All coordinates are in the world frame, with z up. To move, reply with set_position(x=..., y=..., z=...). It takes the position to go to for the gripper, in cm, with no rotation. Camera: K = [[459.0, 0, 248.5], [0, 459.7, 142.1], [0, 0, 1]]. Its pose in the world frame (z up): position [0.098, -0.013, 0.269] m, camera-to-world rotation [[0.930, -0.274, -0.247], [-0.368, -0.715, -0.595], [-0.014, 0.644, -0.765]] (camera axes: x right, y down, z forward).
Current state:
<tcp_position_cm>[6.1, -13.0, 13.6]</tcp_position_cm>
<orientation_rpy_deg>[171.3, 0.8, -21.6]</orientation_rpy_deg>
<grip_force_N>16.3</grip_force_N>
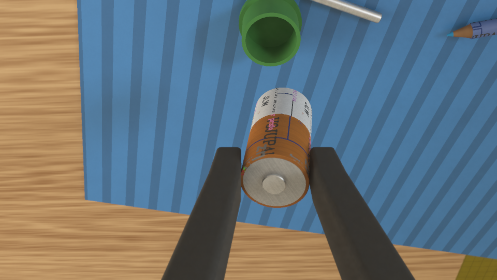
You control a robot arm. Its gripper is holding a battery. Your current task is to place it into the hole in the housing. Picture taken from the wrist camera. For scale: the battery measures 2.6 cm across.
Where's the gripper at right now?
[6.1, -13.0, 13.6]
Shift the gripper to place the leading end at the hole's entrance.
set_position(x=6.1, y=-11.6, z=9.2)
